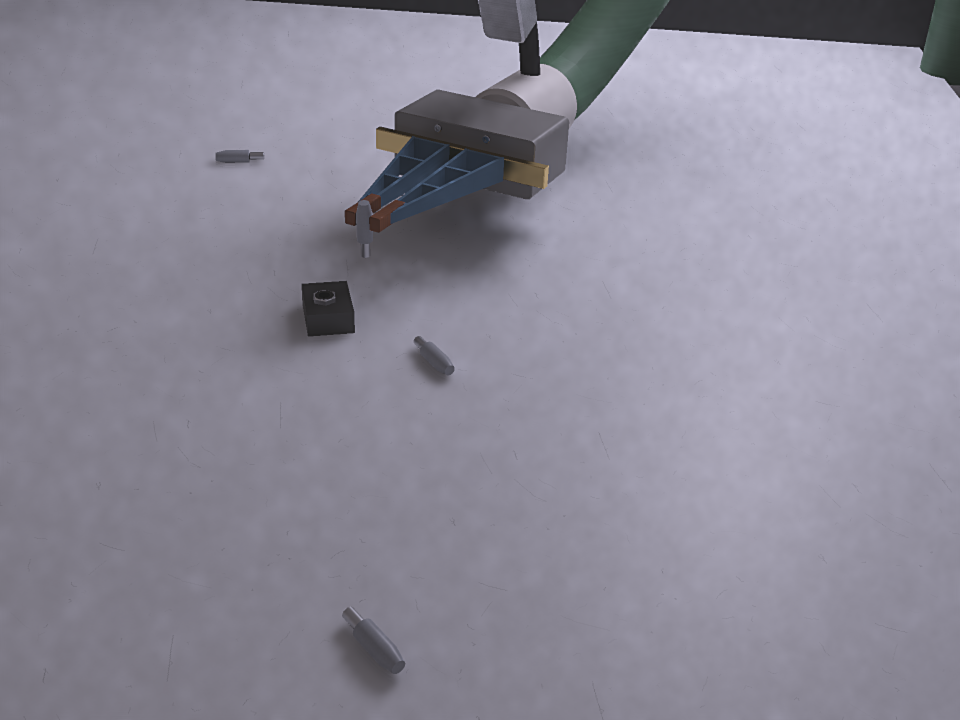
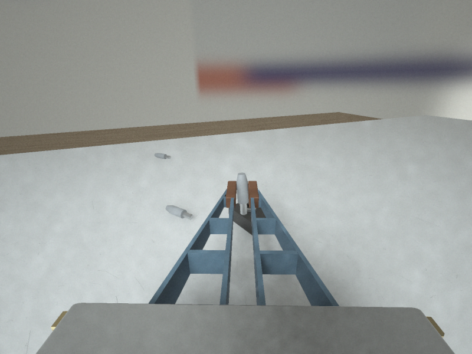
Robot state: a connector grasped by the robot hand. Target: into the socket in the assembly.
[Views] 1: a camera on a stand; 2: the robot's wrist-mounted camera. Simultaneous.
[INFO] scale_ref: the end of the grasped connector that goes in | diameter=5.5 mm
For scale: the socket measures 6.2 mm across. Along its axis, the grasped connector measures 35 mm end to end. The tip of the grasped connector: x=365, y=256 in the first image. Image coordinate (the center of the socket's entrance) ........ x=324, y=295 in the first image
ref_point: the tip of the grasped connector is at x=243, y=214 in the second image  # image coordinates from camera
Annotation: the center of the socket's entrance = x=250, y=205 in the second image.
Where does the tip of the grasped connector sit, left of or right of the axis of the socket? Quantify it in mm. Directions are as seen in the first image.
Right, 23 mm
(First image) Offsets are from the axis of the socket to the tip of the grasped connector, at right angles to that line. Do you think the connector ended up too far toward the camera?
No
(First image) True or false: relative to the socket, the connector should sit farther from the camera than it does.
False
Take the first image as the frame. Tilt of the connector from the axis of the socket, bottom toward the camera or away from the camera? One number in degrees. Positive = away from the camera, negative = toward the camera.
6
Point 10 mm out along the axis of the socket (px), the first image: x=323, y=278
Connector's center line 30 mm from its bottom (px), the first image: x=364, y=210
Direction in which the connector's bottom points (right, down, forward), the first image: [-0.04, 0.78, 0.62]
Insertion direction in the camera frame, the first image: [-0.04, 0.84, 0.53]
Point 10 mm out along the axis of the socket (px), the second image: x=250, y=196
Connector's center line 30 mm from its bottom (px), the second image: x=241, y=179
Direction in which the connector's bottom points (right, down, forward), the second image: [0.06, 0.95, 0.31]
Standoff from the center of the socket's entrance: 12 mm
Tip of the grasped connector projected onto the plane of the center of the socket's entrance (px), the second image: x=243, y=225
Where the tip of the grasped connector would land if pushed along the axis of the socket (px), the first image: x=365, y=274
